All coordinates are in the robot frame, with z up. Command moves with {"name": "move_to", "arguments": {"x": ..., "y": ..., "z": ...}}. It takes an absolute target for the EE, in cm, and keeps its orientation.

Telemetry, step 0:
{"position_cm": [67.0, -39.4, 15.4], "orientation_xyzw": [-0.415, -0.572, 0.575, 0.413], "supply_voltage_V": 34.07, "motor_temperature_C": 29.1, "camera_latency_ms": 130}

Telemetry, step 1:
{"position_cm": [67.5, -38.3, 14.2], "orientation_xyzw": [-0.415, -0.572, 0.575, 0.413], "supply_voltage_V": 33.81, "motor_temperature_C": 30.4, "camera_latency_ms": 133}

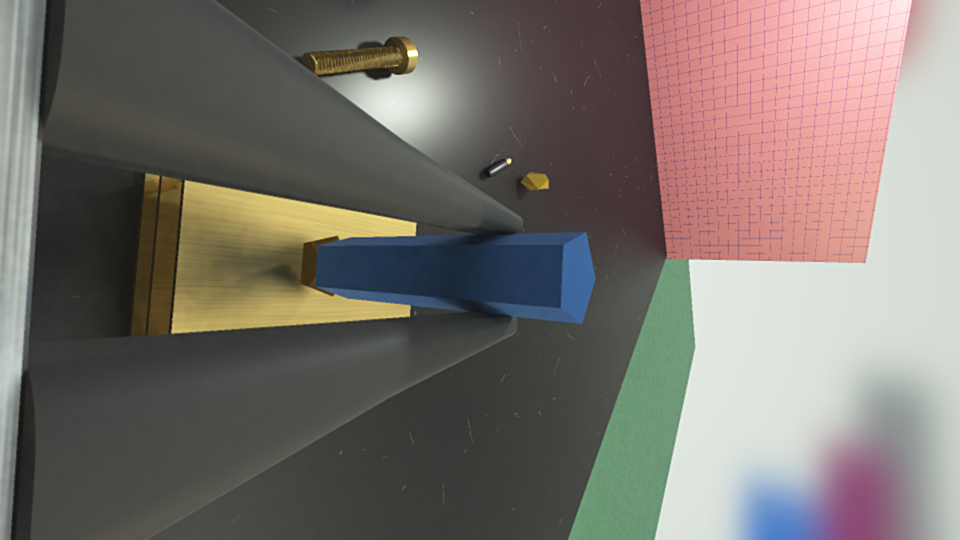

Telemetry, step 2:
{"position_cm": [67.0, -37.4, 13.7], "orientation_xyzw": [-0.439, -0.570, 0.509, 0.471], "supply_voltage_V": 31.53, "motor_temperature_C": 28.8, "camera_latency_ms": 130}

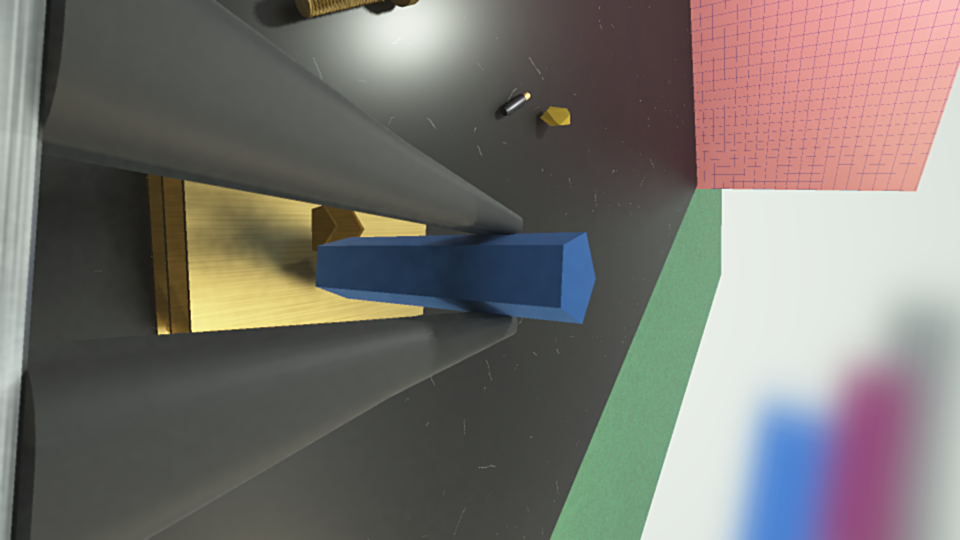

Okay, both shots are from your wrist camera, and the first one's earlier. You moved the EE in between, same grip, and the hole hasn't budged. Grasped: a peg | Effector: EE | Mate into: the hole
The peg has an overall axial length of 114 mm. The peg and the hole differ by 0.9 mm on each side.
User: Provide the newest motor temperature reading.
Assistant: 28.8 C
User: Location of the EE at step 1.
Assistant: [67.5, -38.3, 14.2]
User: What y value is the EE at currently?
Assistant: -37.4
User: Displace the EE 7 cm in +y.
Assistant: {"name": "move_to", "arguments": {"x": 67.0, "y": -30.4, "z": 13.7}}
